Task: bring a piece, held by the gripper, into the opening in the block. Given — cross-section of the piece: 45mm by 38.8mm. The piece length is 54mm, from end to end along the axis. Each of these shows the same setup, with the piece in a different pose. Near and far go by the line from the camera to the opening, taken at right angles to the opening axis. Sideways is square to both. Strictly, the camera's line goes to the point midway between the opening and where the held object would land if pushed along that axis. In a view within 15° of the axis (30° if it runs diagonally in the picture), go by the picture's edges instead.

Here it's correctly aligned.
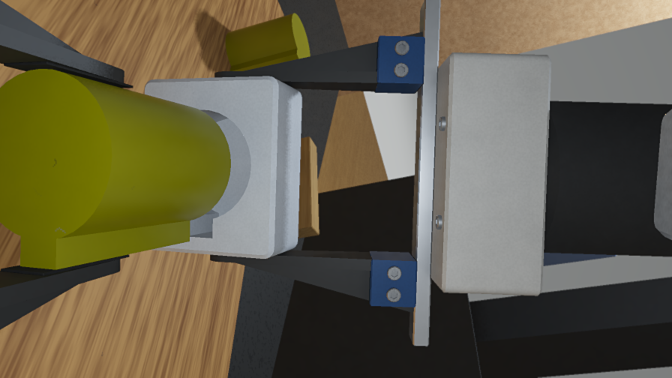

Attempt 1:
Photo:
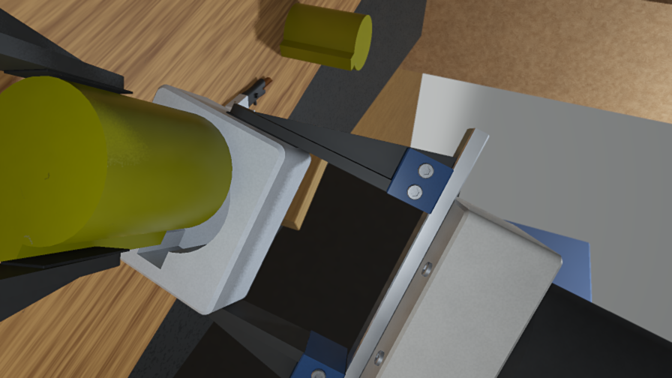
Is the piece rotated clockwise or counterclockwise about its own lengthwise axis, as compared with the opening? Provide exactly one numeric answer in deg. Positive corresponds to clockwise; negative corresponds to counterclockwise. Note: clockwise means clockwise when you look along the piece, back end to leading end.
1

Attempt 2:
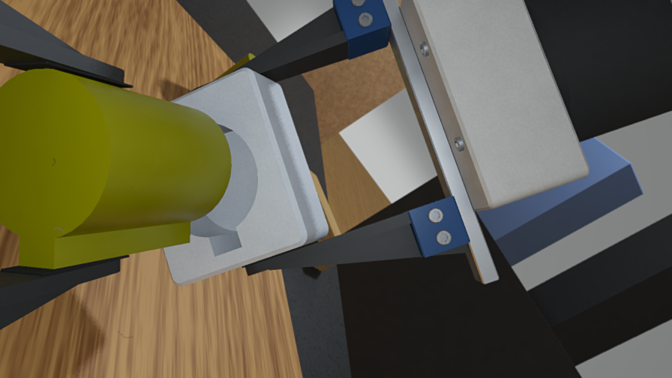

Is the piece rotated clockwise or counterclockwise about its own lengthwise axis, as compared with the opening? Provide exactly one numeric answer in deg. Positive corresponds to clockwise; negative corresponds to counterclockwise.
22

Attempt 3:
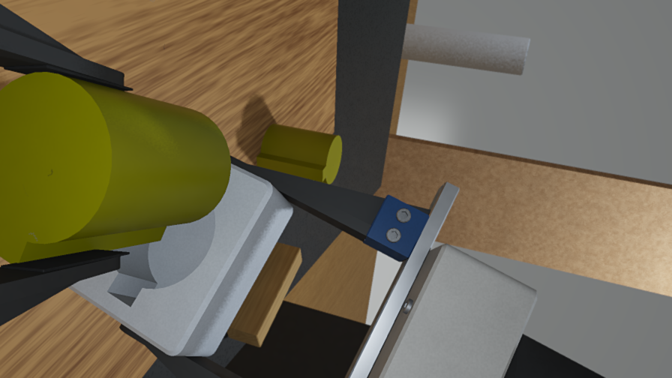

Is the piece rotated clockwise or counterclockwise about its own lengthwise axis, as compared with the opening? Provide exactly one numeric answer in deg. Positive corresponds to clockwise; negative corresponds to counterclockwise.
3

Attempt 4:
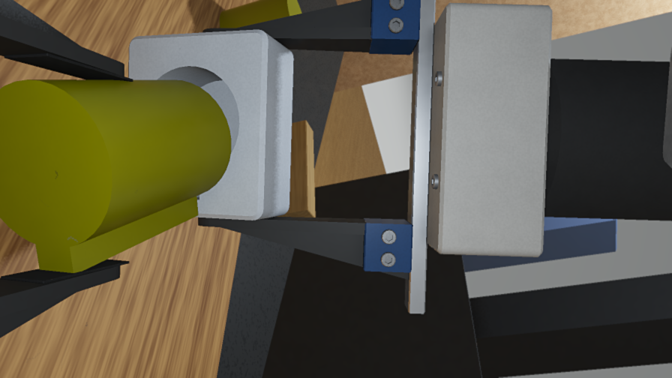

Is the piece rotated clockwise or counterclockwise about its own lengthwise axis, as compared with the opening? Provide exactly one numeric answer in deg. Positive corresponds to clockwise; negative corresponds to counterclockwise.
0

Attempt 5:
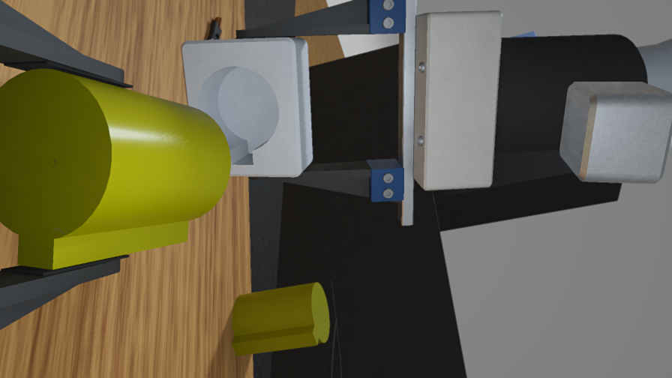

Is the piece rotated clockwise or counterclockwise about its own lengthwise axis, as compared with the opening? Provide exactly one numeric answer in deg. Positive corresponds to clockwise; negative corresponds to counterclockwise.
2
